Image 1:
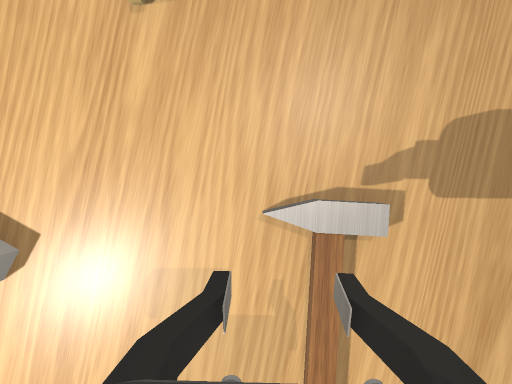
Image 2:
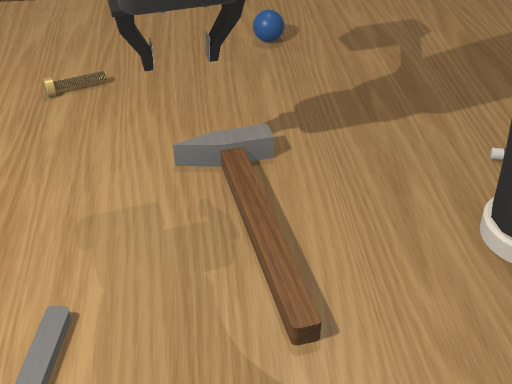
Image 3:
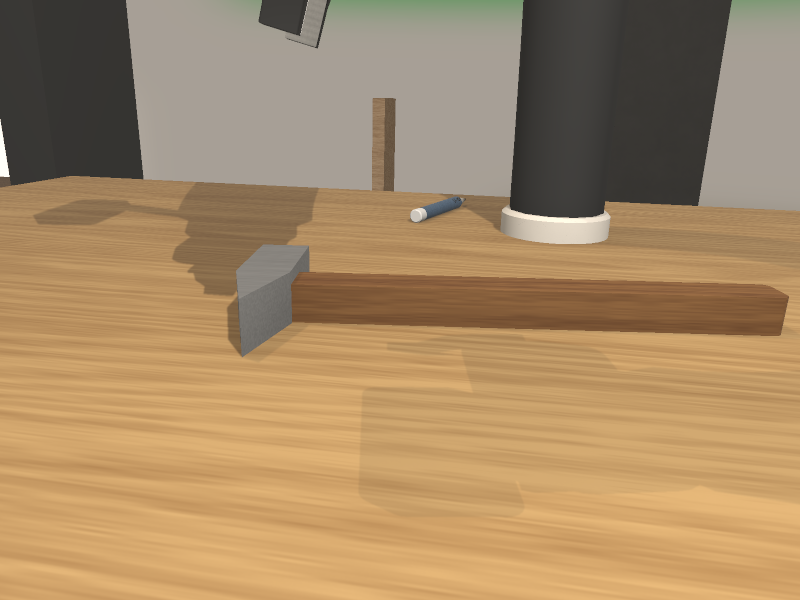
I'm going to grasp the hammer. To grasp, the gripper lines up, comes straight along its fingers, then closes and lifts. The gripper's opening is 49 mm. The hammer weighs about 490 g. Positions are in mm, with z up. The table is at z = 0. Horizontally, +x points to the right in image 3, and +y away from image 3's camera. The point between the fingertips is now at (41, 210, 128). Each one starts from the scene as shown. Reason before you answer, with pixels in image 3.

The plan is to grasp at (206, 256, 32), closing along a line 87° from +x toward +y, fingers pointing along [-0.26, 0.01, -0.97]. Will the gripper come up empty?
Open fingertips: (659, 275) and (628, 251)
Their height above the table: 32 mm
Way in: clear.
Between the pads: nothing. They close 11 mm short of it.
Answer: Yes

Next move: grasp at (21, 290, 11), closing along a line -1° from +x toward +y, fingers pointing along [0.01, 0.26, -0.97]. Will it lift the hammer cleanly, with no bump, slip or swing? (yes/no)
Open fingertips: (240, 274) and (328, 276)
Their height above the table: 11 mm
Way in: clear.
The fingers overlap it by 17 mm from their tips.
Width at the pads: 25 mm
Once gripped, the pads press on it head-on.
Weight: about 490 g
Center of mass: (306, 289)
The pads can hold that.
Answer: yes
